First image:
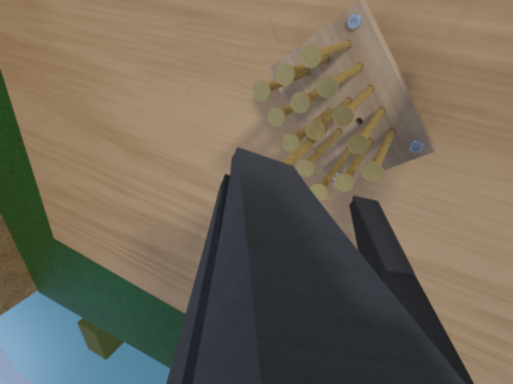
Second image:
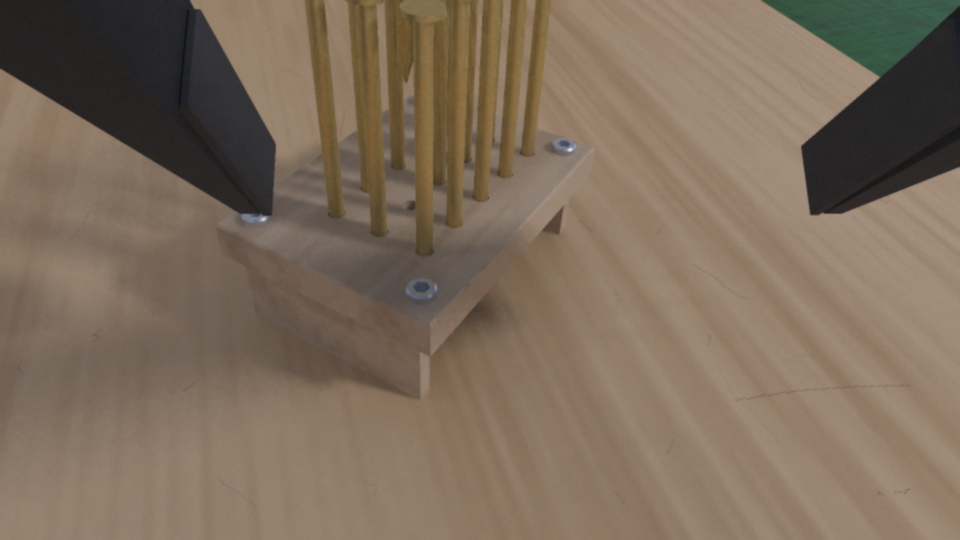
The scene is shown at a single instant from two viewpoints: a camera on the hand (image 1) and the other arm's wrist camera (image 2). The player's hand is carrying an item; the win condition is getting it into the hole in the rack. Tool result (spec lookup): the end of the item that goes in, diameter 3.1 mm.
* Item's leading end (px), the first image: [326, 126]
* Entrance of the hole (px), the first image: [359, 121]
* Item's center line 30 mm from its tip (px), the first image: [299, 152]
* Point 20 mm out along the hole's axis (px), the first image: [348, 134]
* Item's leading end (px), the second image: [406, 82]
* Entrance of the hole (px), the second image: [410, 205]
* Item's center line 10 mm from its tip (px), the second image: [404, 30]
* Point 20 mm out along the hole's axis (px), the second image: [408, 115]
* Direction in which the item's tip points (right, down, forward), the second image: [-0.05, 0.75, 0.66]
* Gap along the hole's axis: 22.1 mm
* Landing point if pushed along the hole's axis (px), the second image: [408, 180]
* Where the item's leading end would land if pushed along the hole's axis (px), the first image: [341, 113]

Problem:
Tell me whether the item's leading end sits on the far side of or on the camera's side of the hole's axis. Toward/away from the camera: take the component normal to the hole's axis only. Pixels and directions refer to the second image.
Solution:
Far side

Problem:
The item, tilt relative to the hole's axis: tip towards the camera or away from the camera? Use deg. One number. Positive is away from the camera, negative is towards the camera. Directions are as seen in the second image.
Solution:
0

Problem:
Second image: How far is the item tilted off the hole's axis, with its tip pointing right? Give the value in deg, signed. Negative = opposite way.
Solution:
0

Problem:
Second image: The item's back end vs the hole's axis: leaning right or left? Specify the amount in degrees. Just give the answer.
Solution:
0°

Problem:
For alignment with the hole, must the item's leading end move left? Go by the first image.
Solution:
No
